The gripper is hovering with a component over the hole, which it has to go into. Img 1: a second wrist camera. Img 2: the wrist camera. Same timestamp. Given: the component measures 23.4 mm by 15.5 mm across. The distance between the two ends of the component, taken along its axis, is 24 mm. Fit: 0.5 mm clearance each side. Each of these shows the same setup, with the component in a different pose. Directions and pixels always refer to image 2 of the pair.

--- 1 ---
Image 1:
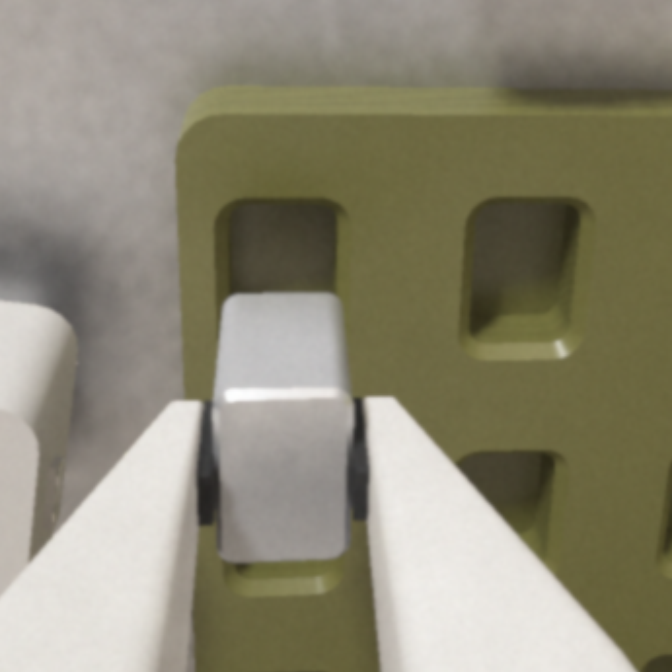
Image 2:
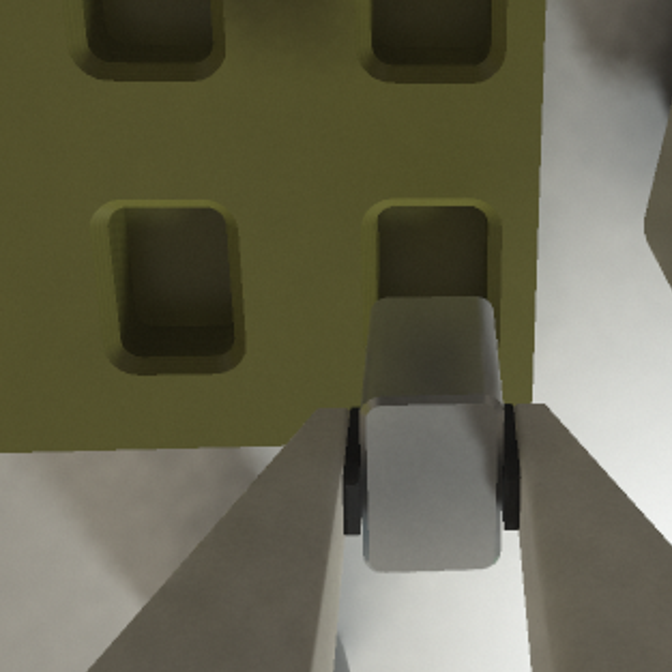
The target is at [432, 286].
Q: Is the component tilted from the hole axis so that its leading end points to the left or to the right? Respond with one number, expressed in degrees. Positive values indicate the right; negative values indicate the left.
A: 0.0

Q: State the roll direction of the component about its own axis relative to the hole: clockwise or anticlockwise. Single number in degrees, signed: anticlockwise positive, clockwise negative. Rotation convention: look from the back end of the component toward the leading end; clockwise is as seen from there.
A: 0.0

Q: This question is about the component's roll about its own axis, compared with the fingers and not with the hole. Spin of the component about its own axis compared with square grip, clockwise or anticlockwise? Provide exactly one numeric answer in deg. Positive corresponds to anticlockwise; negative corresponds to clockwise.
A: 0.0

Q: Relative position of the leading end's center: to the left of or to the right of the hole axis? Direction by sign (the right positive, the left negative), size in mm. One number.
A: 0.0
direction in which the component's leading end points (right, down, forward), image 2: [-0.10, -0.37, 0.92]
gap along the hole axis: 25.4 mm

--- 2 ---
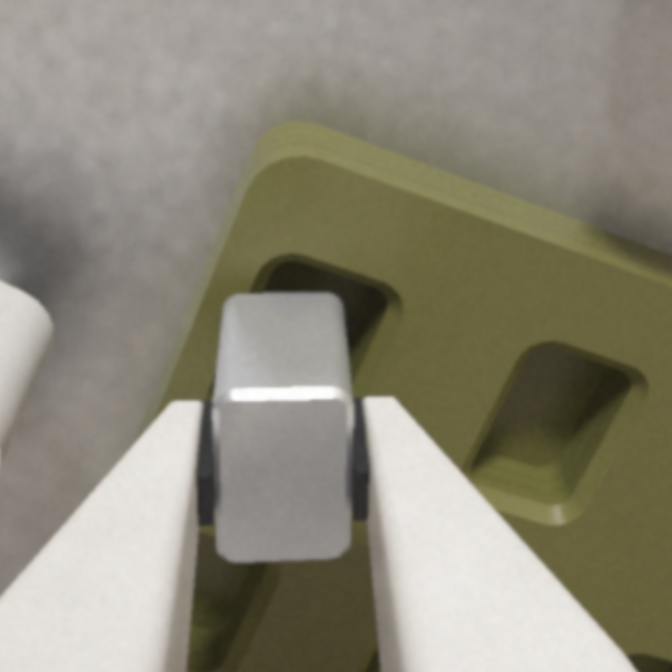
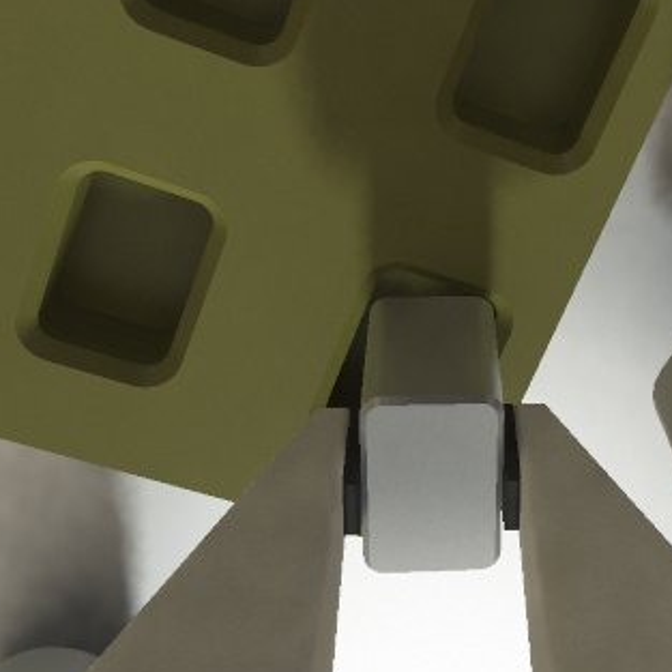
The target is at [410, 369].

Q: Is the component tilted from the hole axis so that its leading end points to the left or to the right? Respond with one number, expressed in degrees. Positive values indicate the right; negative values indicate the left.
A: 0.0

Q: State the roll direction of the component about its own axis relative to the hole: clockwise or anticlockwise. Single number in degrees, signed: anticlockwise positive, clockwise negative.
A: 21.0

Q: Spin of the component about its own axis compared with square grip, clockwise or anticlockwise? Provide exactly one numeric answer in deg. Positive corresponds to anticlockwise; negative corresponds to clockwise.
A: 0.0

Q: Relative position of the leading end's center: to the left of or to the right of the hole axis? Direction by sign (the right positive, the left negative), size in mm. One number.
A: 2.8
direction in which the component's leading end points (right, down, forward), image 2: [-0.10, -0.37, 0.92]
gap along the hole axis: 2.3 mm

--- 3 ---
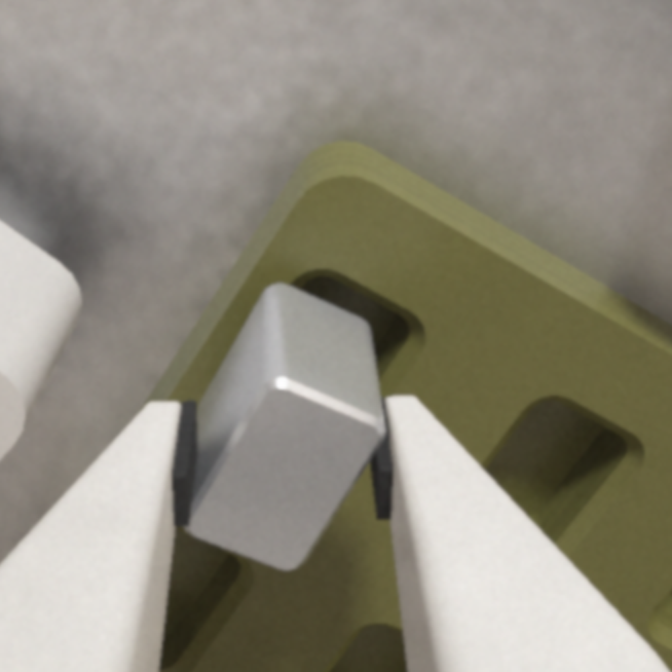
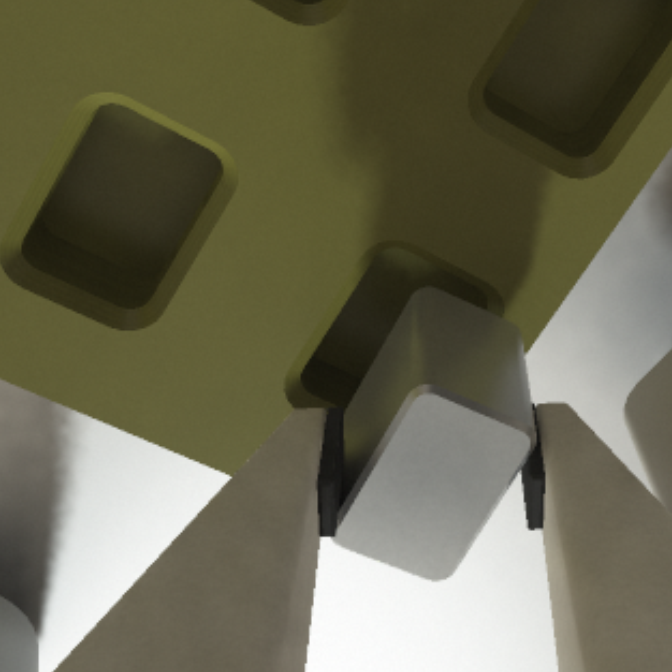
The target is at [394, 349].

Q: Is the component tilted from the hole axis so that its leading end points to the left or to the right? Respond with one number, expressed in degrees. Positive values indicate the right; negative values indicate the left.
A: 1.6

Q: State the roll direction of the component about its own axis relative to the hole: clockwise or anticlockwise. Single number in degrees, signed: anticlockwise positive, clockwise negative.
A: 3.3

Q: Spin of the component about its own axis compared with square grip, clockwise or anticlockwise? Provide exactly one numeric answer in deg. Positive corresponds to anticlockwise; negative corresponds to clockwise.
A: -27.6

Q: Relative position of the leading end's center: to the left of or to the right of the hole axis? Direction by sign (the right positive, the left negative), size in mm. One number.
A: 4.8
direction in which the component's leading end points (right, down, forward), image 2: [-0.10, -0.37, 0.92]
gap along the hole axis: 3.0 mm

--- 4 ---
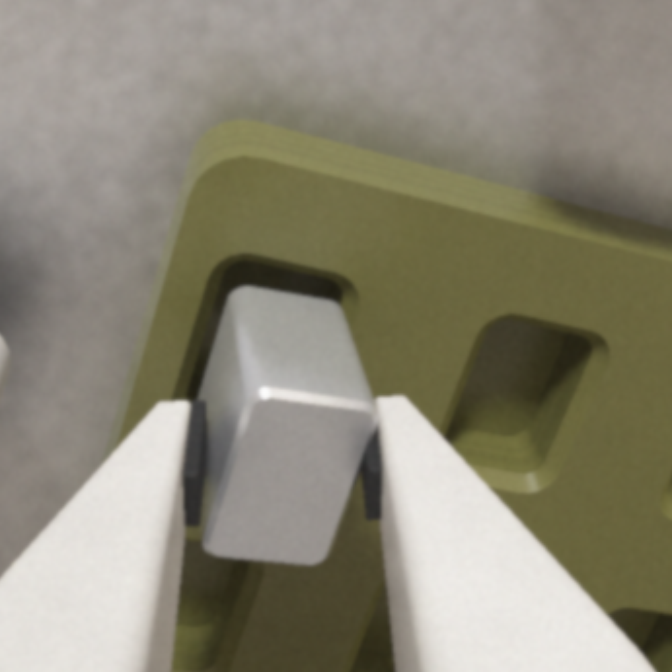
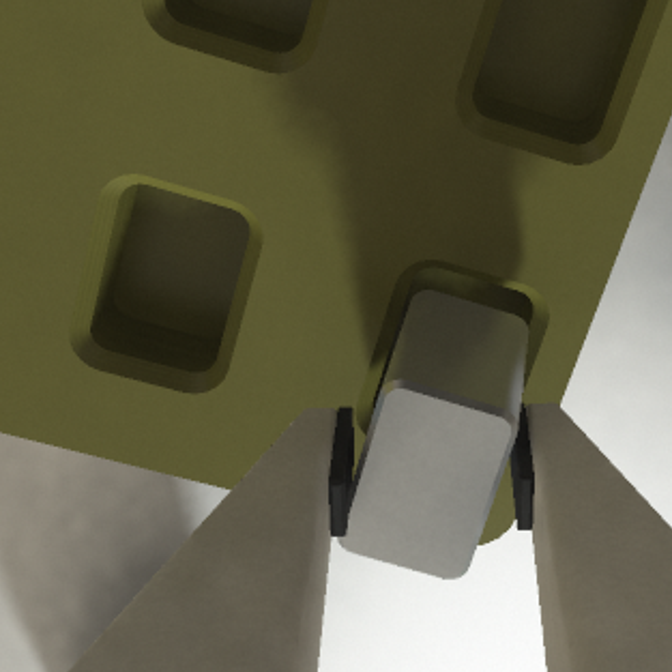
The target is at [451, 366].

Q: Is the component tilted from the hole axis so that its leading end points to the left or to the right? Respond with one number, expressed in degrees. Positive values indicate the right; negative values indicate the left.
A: 3.8

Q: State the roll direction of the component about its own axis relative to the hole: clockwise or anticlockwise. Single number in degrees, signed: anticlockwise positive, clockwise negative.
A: 0.7

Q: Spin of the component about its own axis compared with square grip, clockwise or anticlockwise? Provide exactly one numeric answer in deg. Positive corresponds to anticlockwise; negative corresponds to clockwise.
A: -15.9

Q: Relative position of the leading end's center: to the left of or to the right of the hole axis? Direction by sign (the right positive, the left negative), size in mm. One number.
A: 0.0
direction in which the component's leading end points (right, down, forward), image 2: [0.02, -0.33, 0.94]
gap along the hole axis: 3.2 mm

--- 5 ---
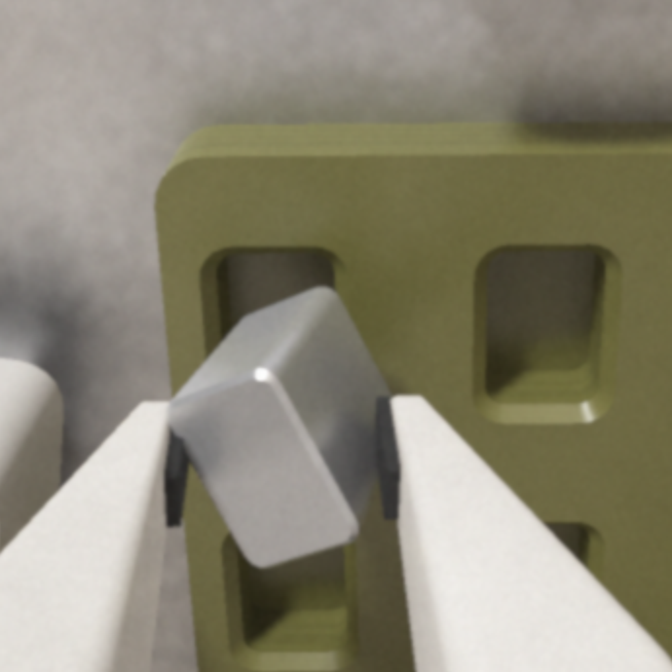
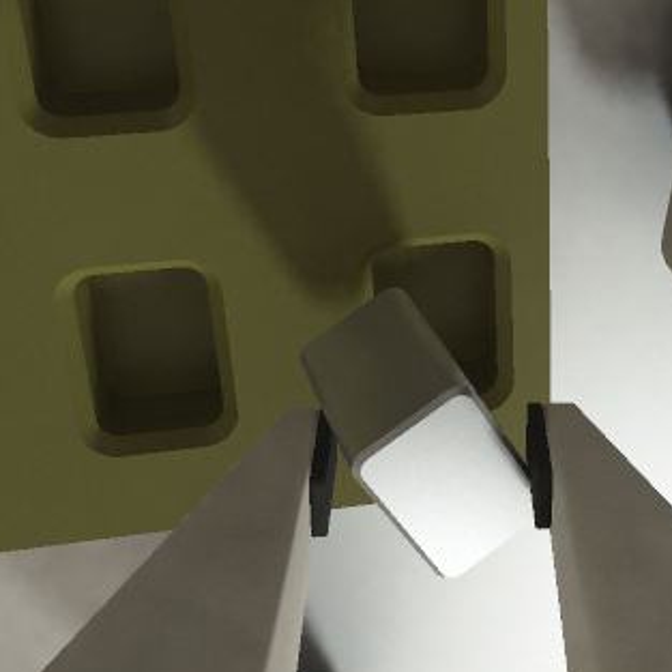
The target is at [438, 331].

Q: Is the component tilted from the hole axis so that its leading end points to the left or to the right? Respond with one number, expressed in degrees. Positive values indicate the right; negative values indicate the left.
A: -13.2

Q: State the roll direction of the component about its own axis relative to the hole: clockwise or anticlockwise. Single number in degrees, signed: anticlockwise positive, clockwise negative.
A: 27.1

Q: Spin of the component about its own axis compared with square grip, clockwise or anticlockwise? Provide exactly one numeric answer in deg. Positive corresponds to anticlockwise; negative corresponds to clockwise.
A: 29.3

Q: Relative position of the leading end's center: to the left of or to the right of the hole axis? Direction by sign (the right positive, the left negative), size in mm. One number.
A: -7.2
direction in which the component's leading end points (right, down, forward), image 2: [-0.42, -0.39, 0.82]
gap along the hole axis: 10.1 mm

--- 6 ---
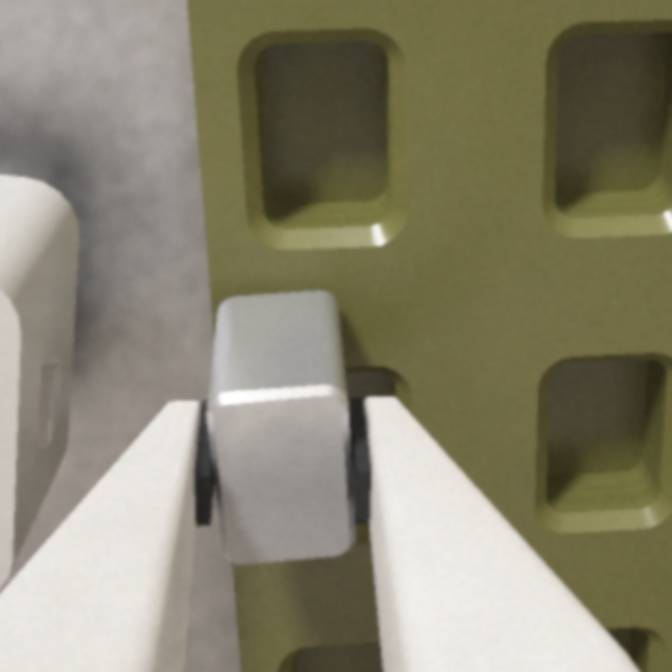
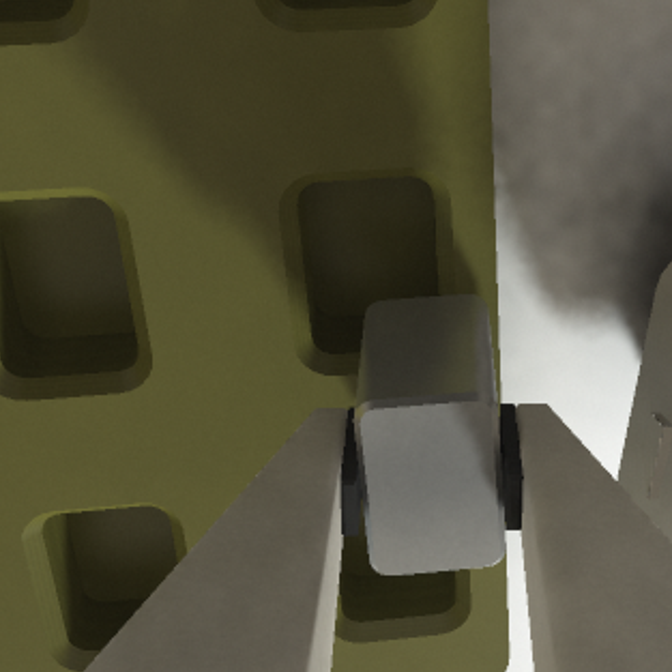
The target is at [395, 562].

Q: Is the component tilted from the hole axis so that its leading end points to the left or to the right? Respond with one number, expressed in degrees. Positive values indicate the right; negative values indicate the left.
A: 2.0

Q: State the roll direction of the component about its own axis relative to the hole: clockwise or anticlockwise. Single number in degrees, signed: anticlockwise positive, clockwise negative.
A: 1.1

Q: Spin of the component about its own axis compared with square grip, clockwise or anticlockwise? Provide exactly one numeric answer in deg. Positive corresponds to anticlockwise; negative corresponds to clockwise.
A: 4.0

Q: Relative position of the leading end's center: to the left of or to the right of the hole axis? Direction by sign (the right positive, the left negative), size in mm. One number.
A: 5.8
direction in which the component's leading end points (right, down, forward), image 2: [-0.10, -0.37, 0.92]
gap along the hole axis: 0.8 mm
